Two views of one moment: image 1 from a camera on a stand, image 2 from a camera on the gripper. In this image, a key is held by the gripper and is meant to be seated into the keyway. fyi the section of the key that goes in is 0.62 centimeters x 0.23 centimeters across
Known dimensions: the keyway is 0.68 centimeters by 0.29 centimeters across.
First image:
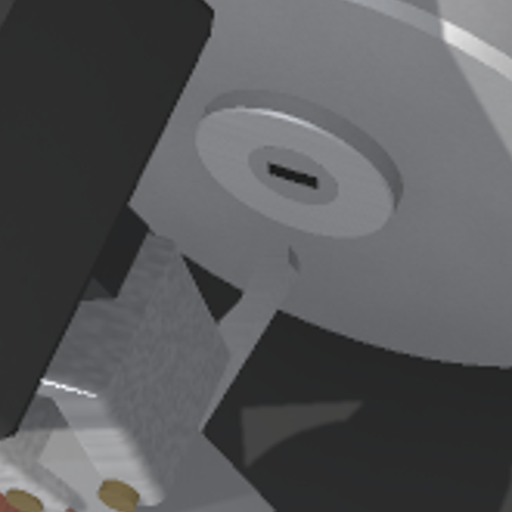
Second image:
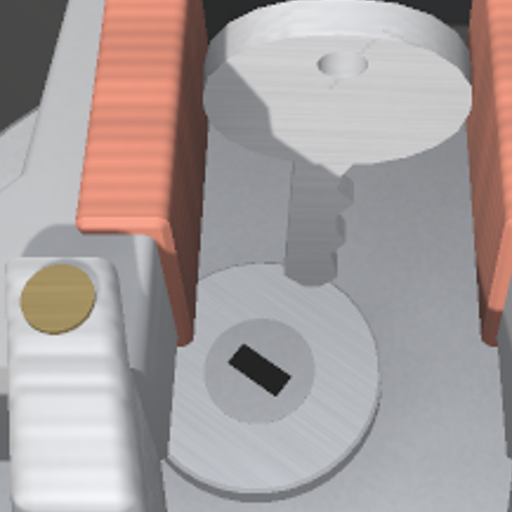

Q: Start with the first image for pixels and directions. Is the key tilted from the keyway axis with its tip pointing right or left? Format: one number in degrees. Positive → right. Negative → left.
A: 7
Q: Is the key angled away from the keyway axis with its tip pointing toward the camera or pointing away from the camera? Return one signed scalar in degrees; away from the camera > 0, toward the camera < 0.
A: 1
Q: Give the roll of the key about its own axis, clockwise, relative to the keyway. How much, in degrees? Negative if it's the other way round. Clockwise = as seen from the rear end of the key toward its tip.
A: -36
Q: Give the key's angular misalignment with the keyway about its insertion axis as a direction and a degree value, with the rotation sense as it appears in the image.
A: anticlockwise 36 deg
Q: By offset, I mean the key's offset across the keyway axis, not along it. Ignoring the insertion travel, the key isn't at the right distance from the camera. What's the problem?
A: It's too far from the camera.
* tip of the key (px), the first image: [288, 250]
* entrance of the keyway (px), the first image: [293, 175]
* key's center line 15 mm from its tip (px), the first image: [231, 341]
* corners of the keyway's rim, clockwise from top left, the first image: [267, 161], [317, 177], [318, 189], [268, 173]
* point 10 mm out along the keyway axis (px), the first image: [263, 240]
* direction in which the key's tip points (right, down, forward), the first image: [0.47, -0.71, 0.52]
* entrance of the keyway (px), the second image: [259, 369]
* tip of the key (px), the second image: [311, 276]
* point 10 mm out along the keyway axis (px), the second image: [254, 331]
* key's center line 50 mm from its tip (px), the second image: [343, 41]
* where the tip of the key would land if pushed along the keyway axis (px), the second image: [312, 295]
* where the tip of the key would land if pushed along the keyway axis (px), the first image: [302, 220]
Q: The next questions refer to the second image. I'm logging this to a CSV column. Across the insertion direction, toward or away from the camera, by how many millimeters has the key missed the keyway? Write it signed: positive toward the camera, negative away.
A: -8.4
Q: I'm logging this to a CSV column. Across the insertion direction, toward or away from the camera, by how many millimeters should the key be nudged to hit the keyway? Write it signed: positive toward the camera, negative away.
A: 8.4
